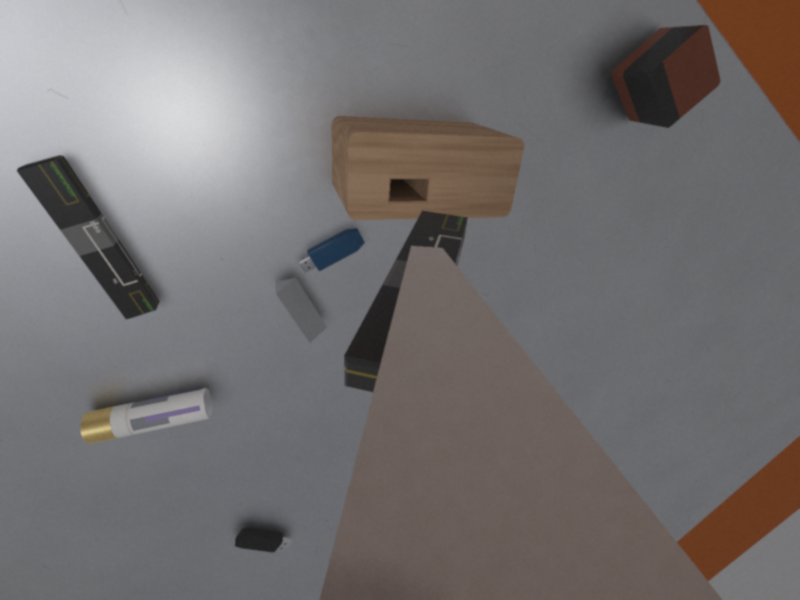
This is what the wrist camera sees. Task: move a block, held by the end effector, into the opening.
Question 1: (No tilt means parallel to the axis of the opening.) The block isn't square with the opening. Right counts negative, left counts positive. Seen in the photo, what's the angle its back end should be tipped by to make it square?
-29°
